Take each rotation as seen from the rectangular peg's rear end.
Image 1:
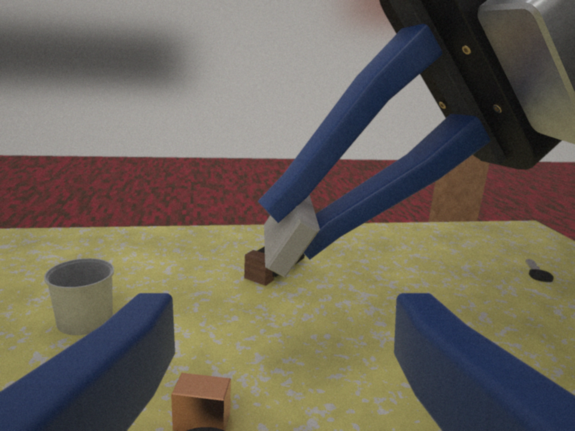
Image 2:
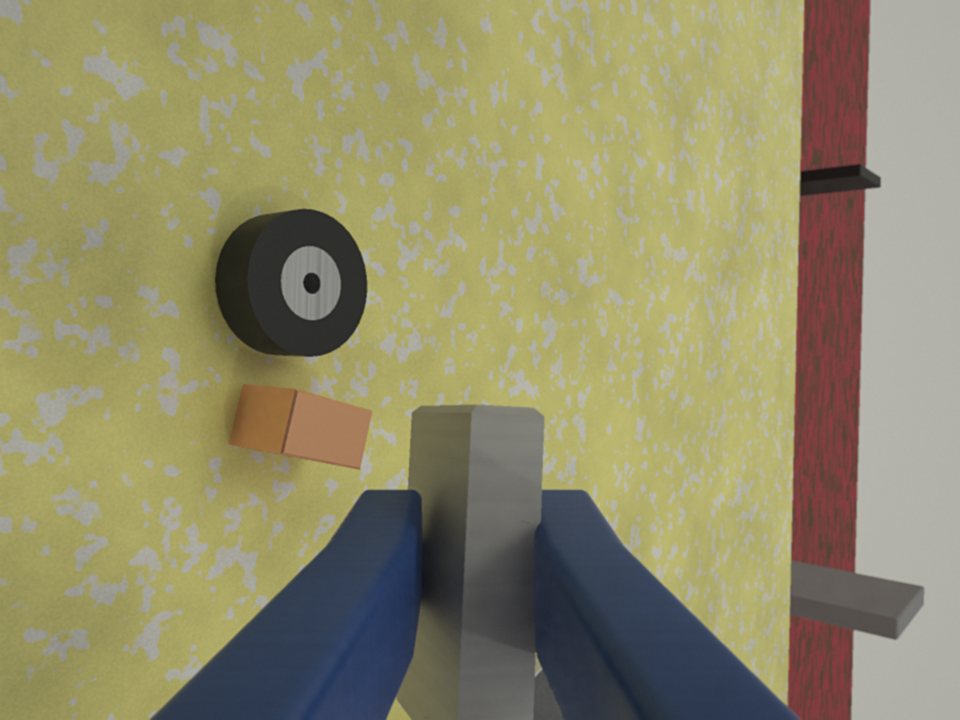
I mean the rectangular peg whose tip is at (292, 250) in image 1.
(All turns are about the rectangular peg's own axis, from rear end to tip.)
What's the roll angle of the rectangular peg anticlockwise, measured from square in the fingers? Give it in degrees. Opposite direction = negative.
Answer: -21
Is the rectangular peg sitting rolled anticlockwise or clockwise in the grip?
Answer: Clockwise
